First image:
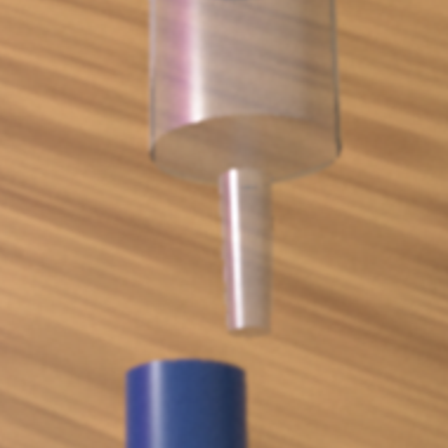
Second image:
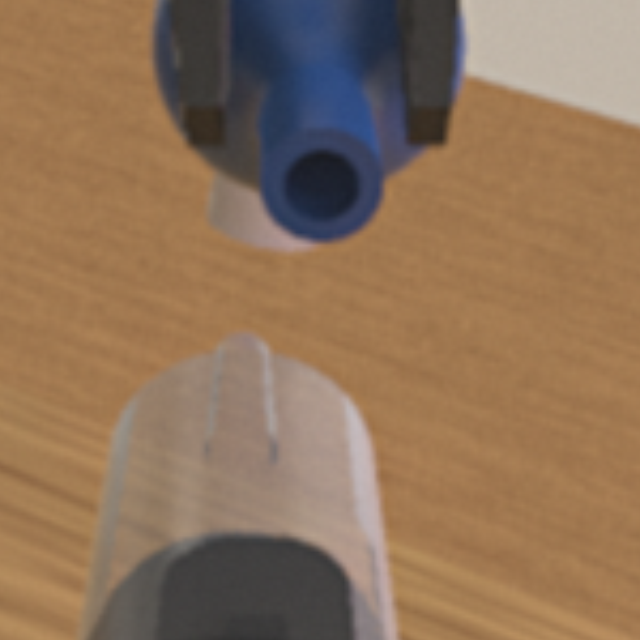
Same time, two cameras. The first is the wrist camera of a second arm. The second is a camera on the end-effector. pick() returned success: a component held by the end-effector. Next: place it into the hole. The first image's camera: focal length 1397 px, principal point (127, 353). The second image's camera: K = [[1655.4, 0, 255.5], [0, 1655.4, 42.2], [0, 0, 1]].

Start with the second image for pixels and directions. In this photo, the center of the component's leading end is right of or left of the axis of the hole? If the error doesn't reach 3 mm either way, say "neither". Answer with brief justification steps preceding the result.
Tip at (242, 355), hole at (322, 185)
Gap along the axis ≈ 8.4 mm
Pushed straight in, it lands at (243, 313)
Its miss has a component of 83.2 px left
Scale that way ≈ 10.62 px/mm
Offset = 83.2 / 10.62 = 7.8 mm
So: left
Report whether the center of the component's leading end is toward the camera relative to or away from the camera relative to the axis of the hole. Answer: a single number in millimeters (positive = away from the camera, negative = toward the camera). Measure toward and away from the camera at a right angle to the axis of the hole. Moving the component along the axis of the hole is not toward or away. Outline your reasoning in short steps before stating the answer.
The second image: tip at (242, 355), hole at (322, 185)
The first image: tip at (249, 332), hole at (185, 375)
Let g be the gap along the axis, d the offset away from the second image's camera, and s the offset to the right in the second image
s ≈ -7.8 mm
In the second image it looks 14.6 mm out along the axis: 0.39 g + 0.92 d + 0.06 s = 14.6
In the first image it looks 4.5 mm out along the axis: 0.96 g - 0.27 d + 0.02 s = 4.5
Solving: g = 8.4 mm, d = 12.8 mm
So: 12.8
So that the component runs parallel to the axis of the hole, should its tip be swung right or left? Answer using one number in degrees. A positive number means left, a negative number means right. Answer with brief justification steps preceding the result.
Tip at (242, 355)
20 mm back along its center line: (240, 469)
If it were straight, that would be at (240, 478)
The difference has a component of 0.5 px right
At about 12.67 px/mm, that's 0.5 / 12.67 = 0.0 mm
Its back end leans asin(0.0 / 20) = 0° that way
So: 0
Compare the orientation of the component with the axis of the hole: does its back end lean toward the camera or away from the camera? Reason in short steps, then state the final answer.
Tip at (242, 355)
20 mm back along its center line: (240, 469)
If it were straight, that would be at (240, 478)
The difference has a component of 9.2 px toward the camera
At about 11.07 px/mm, that's 9.2 / 11.07 = 0.8 mm
Its back end leans asin(0.8 / 20) = 2° that way, so its tip points away from the camera
So: toward
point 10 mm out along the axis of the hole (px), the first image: (184, 276)
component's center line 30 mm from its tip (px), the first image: (243, 72)
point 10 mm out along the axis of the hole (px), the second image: (326, 230)
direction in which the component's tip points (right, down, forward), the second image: [0.00, -0.26, 0.96]
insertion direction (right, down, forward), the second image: [0.00, -0.30, 0.95]
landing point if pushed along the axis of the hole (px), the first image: (251, 408)
